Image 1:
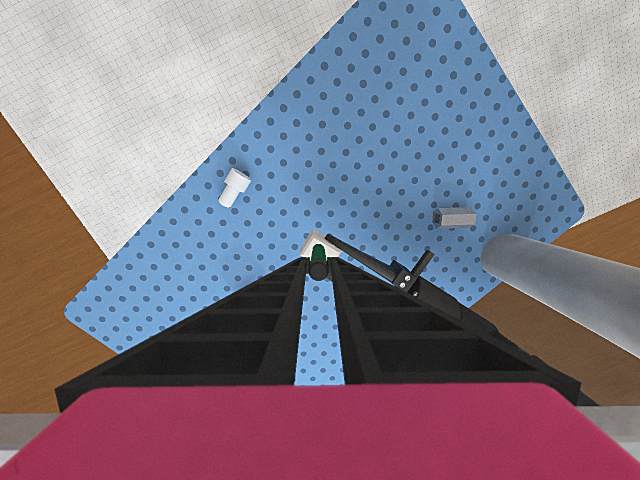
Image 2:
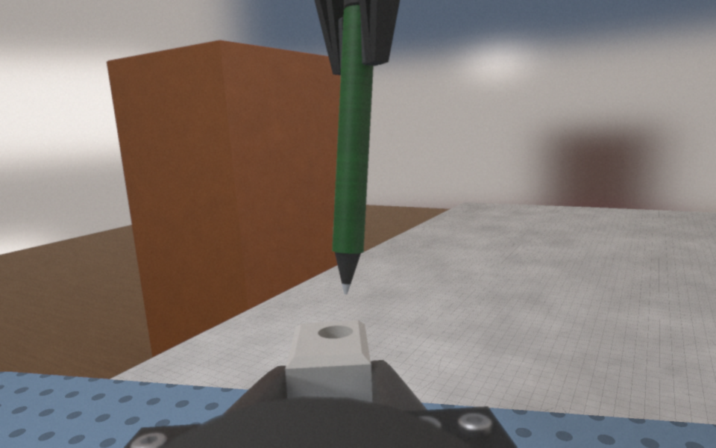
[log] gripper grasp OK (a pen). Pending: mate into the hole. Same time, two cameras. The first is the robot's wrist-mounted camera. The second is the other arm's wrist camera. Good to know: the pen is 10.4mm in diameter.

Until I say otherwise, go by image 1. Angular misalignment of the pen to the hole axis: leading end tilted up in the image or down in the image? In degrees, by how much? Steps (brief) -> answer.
Leading end at (318, 248)
50 mm back along its center line: (318, 256)
If it were straight, that would be at (320, 265)
The difference has a component of 8.6 px up in the image
At about 1.34 px/mm, that's 8.6 / 1.34 = 6.4 mm
Its rear end leans asin(6.4 / 50) = 7° that way, so its leading end points down in the image
Answer: down, 7°
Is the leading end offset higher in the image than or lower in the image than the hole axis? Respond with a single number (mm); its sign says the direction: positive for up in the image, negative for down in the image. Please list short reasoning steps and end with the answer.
Leading end at (318, 248), hole at (318, 249)
Gap along the axis ≈ 11.8 mm
Pushed straight in, it lands at (318, 244)
Its miss has a component of 4.7 px up in the image
Scale that way ≈ 1.02 px/mm
Offset = 4.7 / 1.02 = 4.6 mm
Answer: 4.6
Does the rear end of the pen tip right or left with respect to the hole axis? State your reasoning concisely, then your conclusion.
Leading end at (318, 248)
50 mm back along its center line: (318, 256)
If it were straight, that would be at (320, 265)
The difference has a component of 1.9 px left
At about 1.4 px/mm, that's 1.9 / 1.4 = 1.4 mm
Its rear end leans asin(1.4 / 50) = 2° that way, so its leading end points right
Answer: left
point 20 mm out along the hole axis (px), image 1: (319, 255)
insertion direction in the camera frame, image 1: [-0.03, -0.22, 0.98]
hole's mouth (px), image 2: (335, 331)
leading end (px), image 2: (345, 294)
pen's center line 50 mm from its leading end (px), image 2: (353, 141)
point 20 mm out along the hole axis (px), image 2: (332, 272)
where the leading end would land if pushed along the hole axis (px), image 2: (347, 328)
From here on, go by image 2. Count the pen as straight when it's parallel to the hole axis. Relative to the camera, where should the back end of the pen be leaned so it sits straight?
Toward the camera
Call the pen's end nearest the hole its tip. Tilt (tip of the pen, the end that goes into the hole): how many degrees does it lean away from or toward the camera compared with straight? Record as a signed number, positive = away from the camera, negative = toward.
-5°
